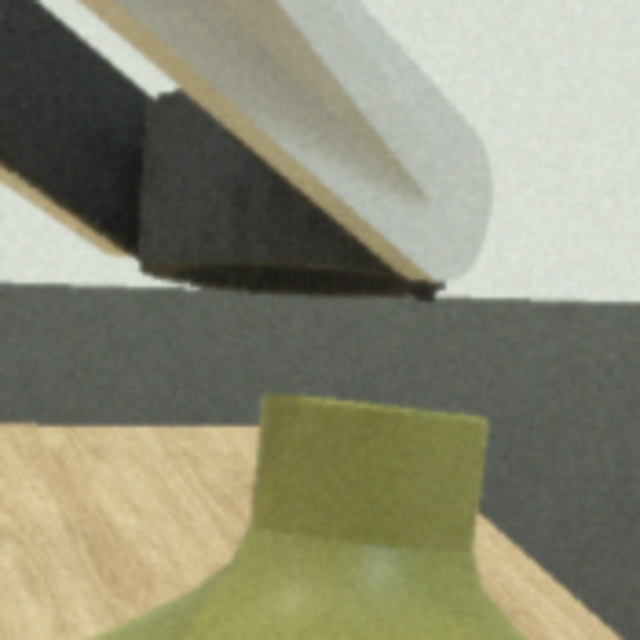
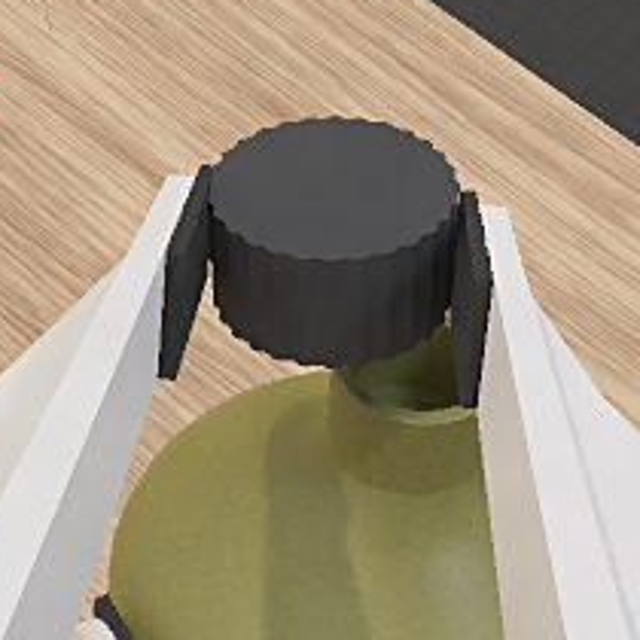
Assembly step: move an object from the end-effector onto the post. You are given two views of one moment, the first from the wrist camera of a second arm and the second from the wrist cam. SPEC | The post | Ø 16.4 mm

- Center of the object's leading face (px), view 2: (334, 288)
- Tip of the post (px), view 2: (416, 362)
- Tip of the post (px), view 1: (376, 404)
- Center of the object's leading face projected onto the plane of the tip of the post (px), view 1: (281, 393)
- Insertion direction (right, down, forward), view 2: [-0.10, 0.83, 0.55]
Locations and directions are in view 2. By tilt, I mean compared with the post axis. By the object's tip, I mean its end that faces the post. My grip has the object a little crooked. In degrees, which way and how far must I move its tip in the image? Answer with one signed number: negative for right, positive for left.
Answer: 5°
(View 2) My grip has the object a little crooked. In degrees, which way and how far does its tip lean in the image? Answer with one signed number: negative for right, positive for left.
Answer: -5°
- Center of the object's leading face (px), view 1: (293, 280)
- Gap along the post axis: 8.3 mm
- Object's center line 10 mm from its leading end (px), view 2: (333, 201)
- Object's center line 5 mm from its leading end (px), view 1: (296, 211)
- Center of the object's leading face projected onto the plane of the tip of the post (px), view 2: (327, 354)
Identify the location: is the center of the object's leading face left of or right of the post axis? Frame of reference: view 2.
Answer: Left
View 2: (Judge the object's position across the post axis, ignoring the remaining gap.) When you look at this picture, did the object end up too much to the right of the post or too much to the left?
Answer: left
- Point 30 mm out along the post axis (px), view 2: (454, 101)
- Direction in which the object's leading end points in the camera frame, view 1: [-0.05, 1.00, 0.08]
